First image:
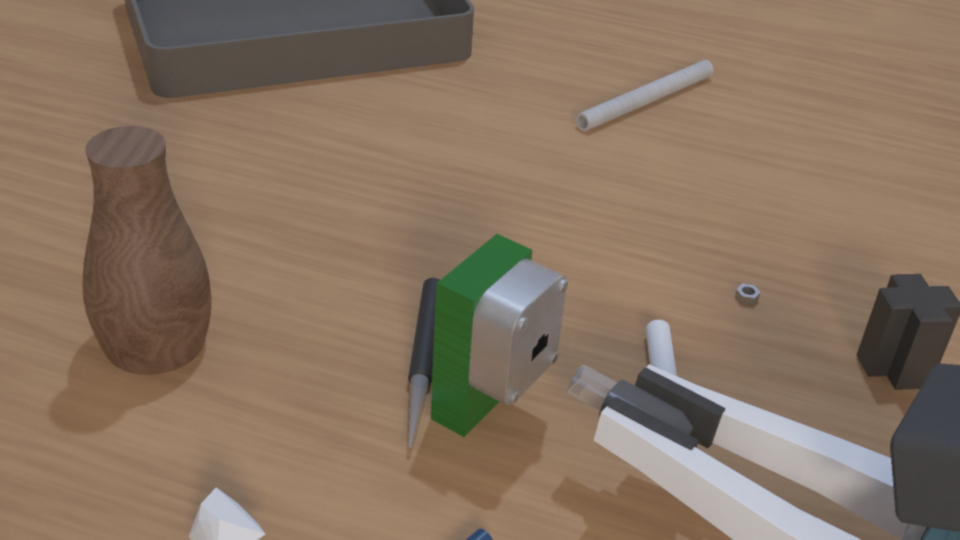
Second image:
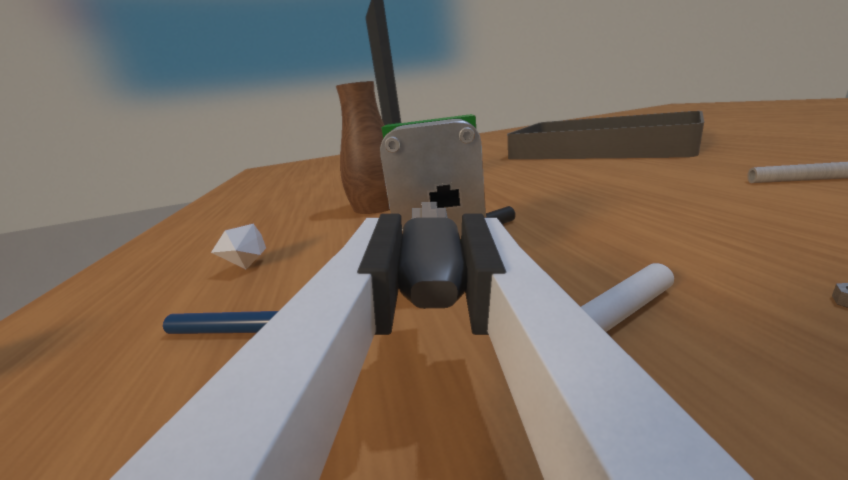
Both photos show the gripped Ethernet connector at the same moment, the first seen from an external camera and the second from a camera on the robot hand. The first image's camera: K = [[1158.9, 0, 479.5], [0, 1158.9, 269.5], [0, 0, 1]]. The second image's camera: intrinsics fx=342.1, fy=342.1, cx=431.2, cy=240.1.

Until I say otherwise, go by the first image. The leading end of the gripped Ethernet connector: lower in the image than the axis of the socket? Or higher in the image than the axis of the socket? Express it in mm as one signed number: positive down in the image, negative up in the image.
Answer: 4.5

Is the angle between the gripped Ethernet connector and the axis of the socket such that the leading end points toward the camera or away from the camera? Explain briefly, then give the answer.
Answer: Leading end at x=575, y=378
10 mm back along its center line: x=598, y=391
If it were straight, that would be at x=598, y=389
The difference has a component of 0.6 px away from the camera
At about 0.79 px/mm, that's 0.6 / 0.79 = 0.8 mm
Its tail end leans asin(0.8 / 10) = 5° that way, so its leading end points toward the camera
Answer: toward

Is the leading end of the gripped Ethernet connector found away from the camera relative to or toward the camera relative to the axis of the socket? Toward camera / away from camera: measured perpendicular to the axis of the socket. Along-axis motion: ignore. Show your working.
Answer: The first image: leading end at x=575, y=378, socket at x=539, y=347
The second image: leading end at x=429, y=216, socket at x=444, y=199
Let g be the gap along the axis, d the offset away from the first image's camera, and s the offset downward in the first image
s ≈ 4.5 mm
In the first image it looks 17.2 mm out along the axis: 0.94 g + 0.35 d = 17.2
In the second image it looks -6.2 mm across the axis (right is positive): 0.7 d - 0.72 s = -6.2
Solving: g = 19.9 mm, d = -4.2 mm
Answer: toward

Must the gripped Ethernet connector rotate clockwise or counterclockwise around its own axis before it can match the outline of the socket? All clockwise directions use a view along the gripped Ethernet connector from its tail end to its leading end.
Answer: counterclockwise
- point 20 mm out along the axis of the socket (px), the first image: x=584, y=369
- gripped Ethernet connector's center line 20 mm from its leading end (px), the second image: x=430, y=242
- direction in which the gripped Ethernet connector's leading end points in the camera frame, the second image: [-0.03, -0.45, 0.89]
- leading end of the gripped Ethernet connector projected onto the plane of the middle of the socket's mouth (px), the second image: x=429, y=201
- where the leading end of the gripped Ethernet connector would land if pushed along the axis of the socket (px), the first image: x=531, y=356

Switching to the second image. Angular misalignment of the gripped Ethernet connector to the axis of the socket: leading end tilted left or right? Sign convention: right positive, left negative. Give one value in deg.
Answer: -2
